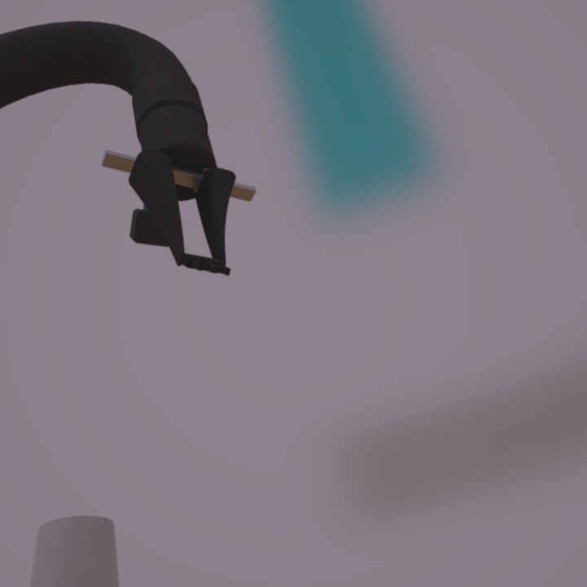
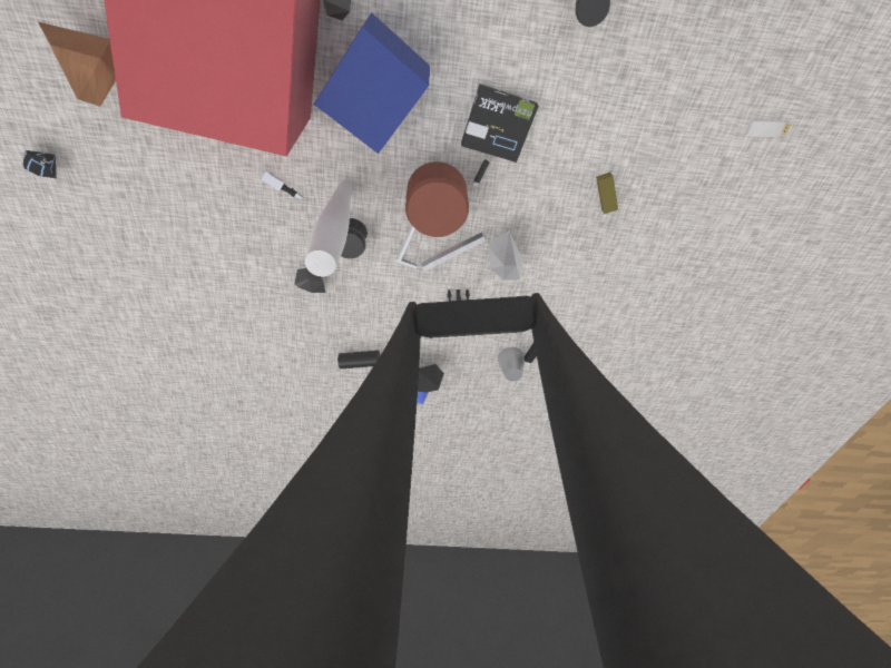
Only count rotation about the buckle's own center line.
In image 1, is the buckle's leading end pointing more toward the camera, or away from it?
Toward
